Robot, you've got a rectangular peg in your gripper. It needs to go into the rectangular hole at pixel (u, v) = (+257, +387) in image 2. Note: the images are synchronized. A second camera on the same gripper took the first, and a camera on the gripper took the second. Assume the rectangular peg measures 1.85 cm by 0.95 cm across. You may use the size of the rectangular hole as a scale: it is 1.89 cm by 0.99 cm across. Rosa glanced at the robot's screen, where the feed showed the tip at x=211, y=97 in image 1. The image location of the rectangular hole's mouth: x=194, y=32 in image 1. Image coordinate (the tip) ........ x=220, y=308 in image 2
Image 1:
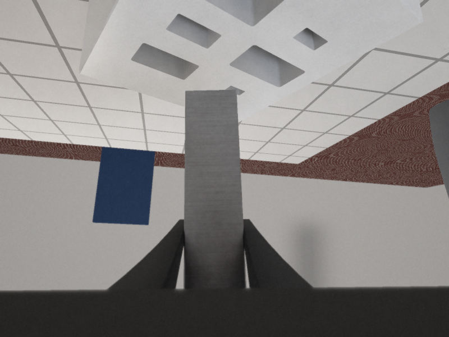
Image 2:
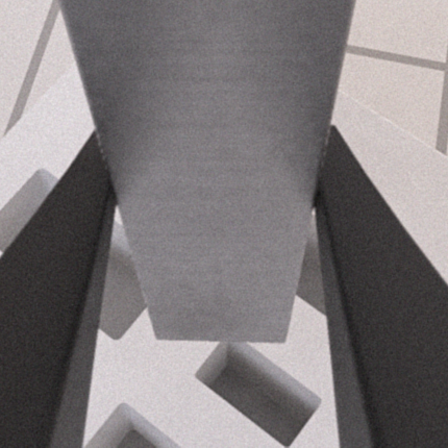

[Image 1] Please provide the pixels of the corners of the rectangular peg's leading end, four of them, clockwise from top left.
x=185, y=90, x=236, y=89, x=235, y=103, x=187, y=104
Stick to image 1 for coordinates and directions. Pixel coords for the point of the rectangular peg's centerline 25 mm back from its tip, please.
x=212, y=160
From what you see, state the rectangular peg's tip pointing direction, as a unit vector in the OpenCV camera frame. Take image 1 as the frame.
[-0.03, -0.95, 0.31]
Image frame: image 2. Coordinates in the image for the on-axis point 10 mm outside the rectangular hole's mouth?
x=260, y=372
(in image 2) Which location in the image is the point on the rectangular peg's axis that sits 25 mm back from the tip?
x=218, y=251
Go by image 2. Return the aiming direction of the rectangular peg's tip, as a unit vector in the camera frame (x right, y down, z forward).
[0.09, 0.40, 0.91]
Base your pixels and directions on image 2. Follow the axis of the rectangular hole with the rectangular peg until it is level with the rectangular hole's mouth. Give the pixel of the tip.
x=218, y=353
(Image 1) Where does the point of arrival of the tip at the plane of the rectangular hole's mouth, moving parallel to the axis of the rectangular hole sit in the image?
x=211, y=42
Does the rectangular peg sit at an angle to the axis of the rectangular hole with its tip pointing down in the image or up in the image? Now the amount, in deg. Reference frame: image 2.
2 degrees up
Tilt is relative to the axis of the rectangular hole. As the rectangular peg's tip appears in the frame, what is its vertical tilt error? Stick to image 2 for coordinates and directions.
Tip tilted up
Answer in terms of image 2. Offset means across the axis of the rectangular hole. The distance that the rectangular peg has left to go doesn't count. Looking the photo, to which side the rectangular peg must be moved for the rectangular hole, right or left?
Right
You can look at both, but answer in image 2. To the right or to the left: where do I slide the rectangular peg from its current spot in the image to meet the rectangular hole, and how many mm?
To the right, 6 mm
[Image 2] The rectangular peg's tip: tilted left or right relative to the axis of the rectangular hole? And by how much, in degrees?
1 degree right
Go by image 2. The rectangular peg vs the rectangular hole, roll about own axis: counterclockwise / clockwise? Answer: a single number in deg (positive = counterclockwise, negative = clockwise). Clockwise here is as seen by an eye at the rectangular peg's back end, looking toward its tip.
36
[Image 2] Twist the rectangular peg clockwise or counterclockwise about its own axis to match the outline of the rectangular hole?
Clockwise
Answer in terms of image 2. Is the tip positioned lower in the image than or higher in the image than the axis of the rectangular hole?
Higher
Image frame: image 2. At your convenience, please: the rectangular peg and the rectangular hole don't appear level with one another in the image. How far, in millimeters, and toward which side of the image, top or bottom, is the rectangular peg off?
Toward the top, 6 mm
